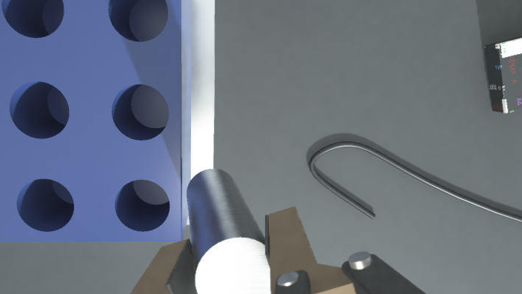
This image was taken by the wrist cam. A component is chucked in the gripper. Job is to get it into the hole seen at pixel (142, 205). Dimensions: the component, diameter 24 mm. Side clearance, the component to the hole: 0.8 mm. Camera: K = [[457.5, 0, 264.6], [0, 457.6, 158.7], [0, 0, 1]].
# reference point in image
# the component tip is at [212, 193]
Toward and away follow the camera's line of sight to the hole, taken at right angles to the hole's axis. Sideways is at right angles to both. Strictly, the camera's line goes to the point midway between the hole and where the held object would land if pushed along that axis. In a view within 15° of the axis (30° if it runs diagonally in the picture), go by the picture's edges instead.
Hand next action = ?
Swing the component's back end 6° left, pivoting on its tip. Shift the component 28.7 mm left and 17.0 mm to the far side. Then guide it straight in.
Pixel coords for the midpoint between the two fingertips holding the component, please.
[233, 245]
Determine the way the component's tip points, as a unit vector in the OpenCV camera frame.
[-0.19, -0.20, 0.96]
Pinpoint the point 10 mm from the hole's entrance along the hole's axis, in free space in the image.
[138, 212]
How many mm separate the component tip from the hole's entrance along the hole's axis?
1.4 mm
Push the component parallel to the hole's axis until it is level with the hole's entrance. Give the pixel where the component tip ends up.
[212, 192]
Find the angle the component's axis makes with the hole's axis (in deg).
6°
